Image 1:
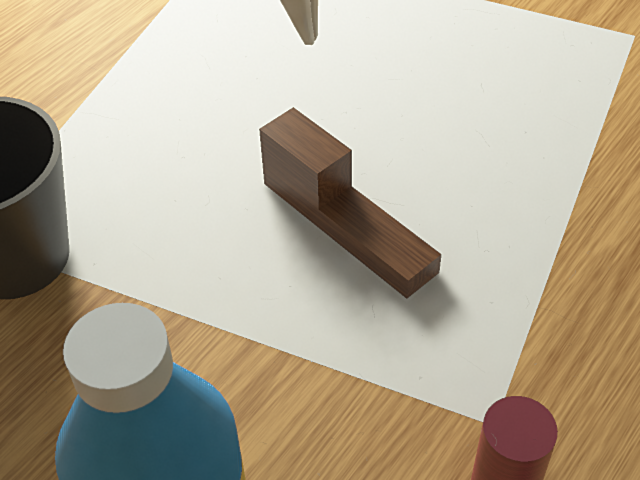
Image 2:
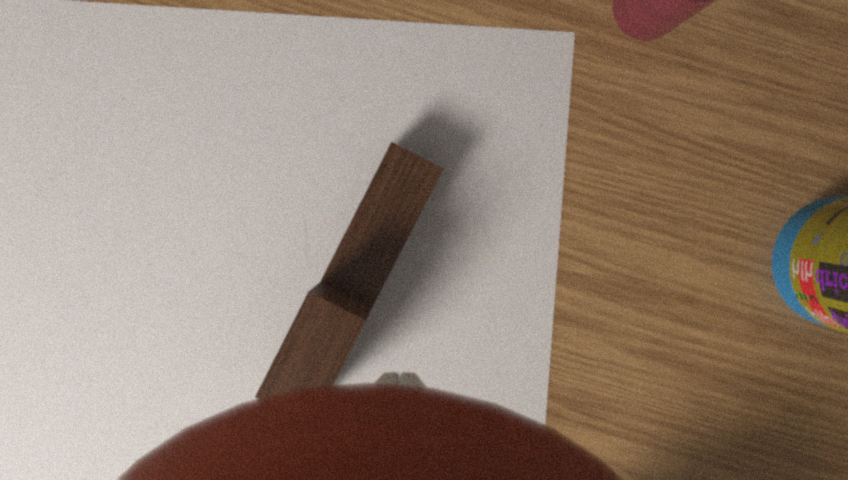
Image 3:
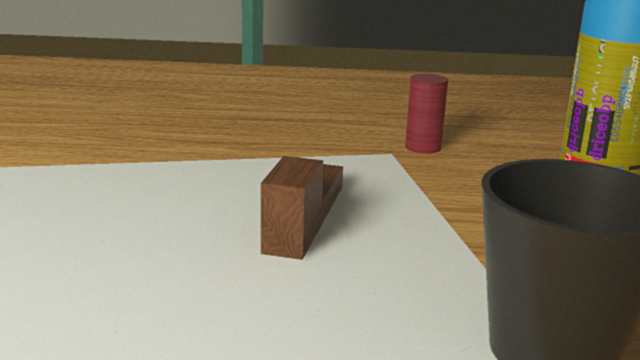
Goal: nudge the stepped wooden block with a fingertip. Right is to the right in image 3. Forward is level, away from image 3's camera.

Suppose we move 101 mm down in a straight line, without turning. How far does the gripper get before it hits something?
All the way
